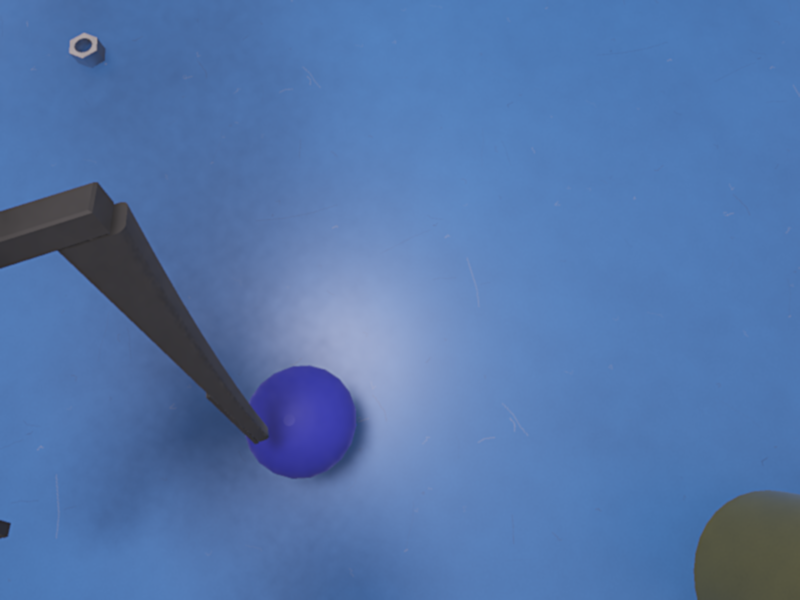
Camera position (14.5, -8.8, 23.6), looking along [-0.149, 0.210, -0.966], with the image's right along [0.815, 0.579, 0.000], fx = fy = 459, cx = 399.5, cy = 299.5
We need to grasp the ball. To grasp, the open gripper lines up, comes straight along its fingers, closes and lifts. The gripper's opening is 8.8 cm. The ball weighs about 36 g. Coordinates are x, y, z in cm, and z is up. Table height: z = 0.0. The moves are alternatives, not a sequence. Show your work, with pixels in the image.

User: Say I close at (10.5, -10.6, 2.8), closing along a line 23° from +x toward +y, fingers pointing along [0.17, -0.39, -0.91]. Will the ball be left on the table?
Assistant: Open fingertips: (210, 380) and (402, 424)
Their height above the table: 2.8 cm
Way in: clear.
The fingers overlap it by 1.7 cm from their tips.
Width at the pads: 4.4 cm
Once gripped, the pads press on it about 20° from head-on.
Weight: about 36 g
Center of mass: (301, 420)
The pads can hold that.
Answer: No

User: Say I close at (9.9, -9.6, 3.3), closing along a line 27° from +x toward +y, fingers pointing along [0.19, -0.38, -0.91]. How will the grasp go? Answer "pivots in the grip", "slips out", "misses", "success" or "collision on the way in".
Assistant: Open fingertips: (207, 360) and (403, 389)
Their height above the table: 3.3 cm
Way in: clear.
The fingers overlap it by 0.5 cm from their tips.
They meet a corner or a slope.
That's too steep for friction to hold.
Answer: slips out

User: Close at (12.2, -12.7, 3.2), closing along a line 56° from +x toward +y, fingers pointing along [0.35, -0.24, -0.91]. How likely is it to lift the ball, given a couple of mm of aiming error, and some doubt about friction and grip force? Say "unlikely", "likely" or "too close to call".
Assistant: Open fingertips: (198, 507) and (400, 430)
Their height above the table: 3.2 cm
Way in: clear.
The fingers overlap it by 1.6 cm from their tips.
They meet a corner or a slope.
That's too steep for friction to hold.
Answer: unlikely

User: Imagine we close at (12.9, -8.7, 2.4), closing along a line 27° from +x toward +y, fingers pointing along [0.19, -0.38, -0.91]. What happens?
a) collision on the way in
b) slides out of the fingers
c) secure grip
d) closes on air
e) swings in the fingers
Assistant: Open fingertips: (278, 384) and (470, 413)
Their height above the table: 2.4 cm
Way in: a finger hits the ball at (273, 376).
Answer: a

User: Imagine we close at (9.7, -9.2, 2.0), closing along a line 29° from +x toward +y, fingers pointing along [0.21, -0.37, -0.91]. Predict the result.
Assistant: Open fingertips: (220, 357) and (406, 377)
Their height above the table: 2.0 cm
Way in: clear.
The fingers overlap it by 0.5 cm from their tips.
They only catch its edge, so the first finger pushes it aside.
Answer: A finger catches its edge, and pushes it aside.
